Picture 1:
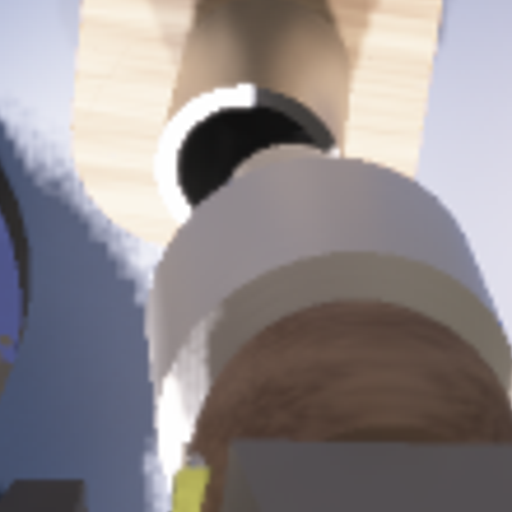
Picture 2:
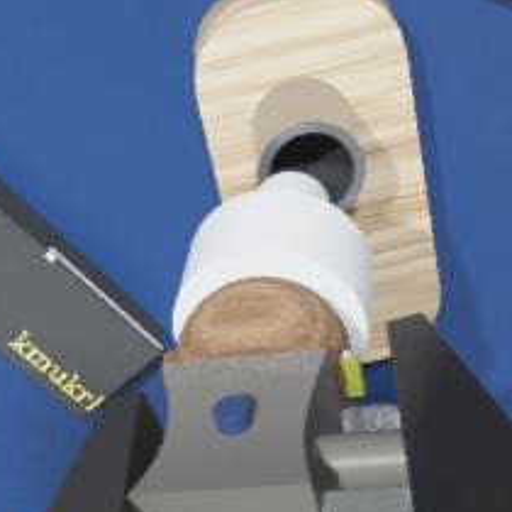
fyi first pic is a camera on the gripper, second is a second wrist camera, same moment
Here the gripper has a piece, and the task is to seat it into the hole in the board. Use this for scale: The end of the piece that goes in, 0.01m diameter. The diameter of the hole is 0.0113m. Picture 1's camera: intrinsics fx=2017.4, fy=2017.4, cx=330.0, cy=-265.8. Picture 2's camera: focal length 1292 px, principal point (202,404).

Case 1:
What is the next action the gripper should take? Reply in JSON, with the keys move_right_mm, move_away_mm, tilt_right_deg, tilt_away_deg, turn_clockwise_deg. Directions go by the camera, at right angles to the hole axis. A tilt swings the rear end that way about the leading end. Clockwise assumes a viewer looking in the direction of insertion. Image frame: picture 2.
{"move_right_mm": 3.3, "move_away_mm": -1.1, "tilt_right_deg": 11, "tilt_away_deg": -5, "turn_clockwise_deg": 0}
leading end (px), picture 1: (287,201)
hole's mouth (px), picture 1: (249,171)
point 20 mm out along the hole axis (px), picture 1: (223,319)
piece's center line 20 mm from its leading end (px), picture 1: (324,345)
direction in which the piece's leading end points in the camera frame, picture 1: [-0.14, -0.26, 0.96]
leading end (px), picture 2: (292,203)
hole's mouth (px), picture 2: (311,173)
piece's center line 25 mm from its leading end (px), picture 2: (272,316)
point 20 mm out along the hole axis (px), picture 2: (325,241)
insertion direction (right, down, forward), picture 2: [-0.02, -0.57, 0.82]
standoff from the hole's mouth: 5.5 mm
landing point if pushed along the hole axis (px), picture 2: (289,185)
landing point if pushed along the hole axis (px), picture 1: (292,164)
